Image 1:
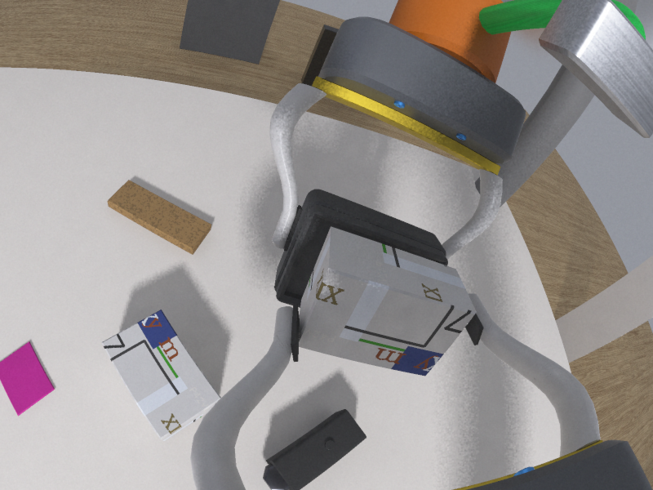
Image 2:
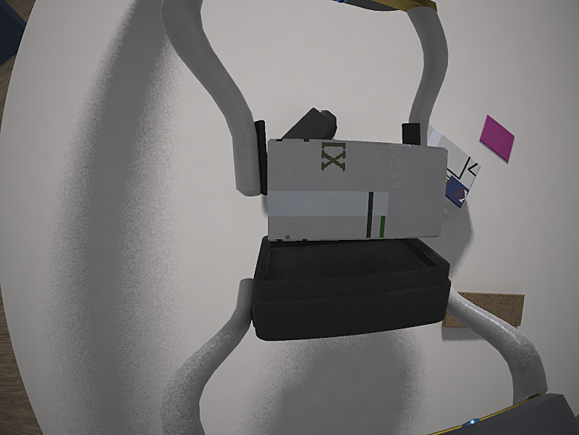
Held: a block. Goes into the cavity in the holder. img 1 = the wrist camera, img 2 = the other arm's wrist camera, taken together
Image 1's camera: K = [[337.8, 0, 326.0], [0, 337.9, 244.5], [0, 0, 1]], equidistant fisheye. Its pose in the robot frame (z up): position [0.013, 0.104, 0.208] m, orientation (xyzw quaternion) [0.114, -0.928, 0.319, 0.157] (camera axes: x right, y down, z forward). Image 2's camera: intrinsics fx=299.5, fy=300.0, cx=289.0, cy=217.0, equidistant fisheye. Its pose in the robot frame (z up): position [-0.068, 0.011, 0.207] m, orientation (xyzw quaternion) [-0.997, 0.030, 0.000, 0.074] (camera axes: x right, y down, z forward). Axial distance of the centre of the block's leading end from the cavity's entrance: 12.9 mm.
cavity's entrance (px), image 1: (362, 281)
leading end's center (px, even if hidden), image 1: (378, 283)
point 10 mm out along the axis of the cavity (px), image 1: (365, 294)
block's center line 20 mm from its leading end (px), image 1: (382, 314)
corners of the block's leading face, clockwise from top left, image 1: (332, 227), (453, 268), (414, 327), (303, 297)
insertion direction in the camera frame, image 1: [-0.04, -0.50, 0.87]
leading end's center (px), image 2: (346, 225)
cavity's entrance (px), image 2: (345, 249)
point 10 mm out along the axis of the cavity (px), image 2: (345, 226)
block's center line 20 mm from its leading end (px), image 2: (348, 171)
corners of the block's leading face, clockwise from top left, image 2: (269, 215), (395, 214), (437, 237), (270, 241)
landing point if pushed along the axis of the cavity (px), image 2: (346, 257)
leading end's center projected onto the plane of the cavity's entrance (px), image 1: (373, 267)
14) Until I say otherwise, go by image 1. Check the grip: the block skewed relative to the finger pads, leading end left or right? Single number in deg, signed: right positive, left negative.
4
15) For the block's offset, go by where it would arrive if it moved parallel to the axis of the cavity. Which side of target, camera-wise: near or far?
Near.
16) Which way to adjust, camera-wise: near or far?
Far.
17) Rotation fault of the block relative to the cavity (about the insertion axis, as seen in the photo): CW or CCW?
CCW
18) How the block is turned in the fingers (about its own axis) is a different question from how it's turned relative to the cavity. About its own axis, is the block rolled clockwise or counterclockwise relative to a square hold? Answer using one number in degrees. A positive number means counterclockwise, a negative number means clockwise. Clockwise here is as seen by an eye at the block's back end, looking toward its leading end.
-21
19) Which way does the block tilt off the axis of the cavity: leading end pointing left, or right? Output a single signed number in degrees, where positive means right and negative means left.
4
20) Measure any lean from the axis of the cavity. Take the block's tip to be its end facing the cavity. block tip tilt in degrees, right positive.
4
